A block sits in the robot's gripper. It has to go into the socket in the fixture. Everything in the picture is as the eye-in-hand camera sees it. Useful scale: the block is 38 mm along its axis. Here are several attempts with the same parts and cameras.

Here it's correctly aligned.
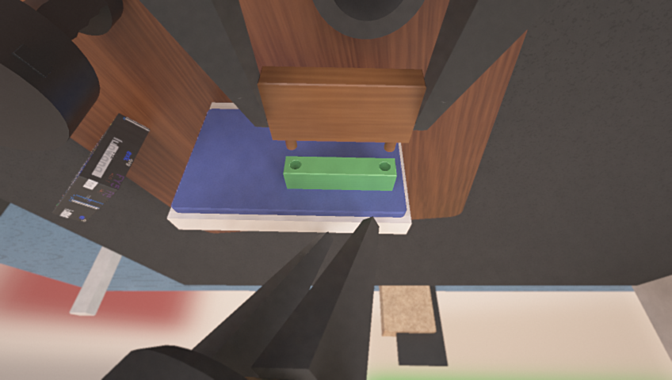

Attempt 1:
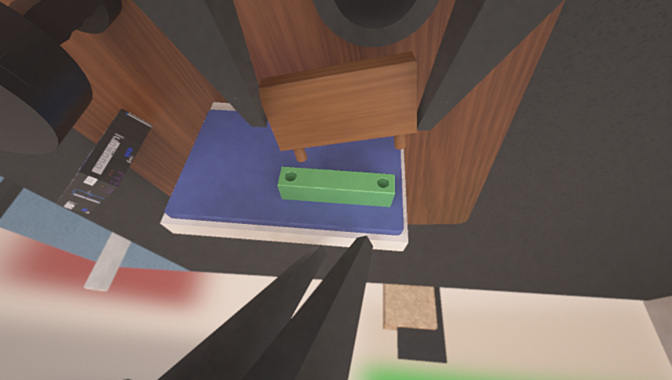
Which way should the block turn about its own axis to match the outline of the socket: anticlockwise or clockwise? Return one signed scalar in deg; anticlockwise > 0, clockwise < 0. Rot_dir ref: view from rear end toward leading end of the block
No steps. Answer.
-3.5
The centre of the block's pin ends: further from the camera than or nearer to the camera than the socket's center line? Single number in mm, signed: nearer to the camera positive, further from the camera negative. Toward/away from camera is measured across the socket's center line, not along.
-5.7
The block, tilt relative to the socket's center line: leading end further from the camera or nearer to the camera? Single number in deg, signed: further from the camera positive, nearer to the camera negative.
-15.6
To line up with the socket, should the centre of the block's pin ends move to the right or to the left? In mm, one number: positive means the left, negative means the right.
5.9
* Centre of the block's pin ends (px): (350, 153)
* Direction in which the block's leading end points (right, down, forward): [0.19, 0.71, 0.68]

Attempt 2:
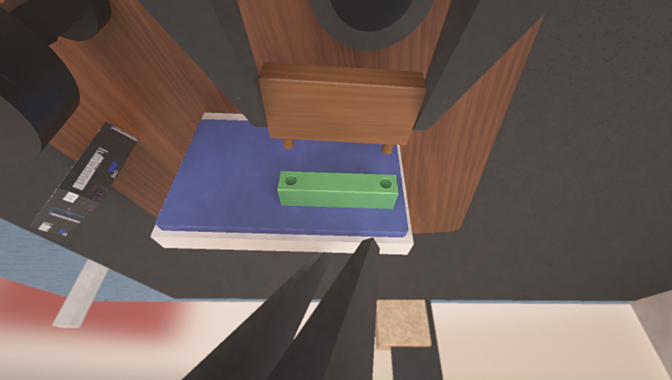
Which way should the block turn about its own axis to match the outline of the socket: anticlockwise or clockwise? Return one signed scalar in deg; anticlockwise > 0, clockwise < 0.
0.0
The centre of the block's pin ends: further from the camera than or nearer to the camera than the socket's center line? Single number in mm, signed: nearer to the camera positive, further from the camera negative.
-10.8
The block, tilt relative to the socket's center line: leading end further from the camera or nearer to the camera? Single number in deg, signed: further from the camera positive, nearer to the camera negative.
0.1
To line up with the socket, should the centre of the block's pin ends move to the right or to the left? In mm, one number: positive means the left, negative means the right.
-0.9
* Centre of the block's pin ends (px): (337, 148)
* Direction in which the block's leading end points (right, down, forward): [-0.06, 0.56, 0.82]
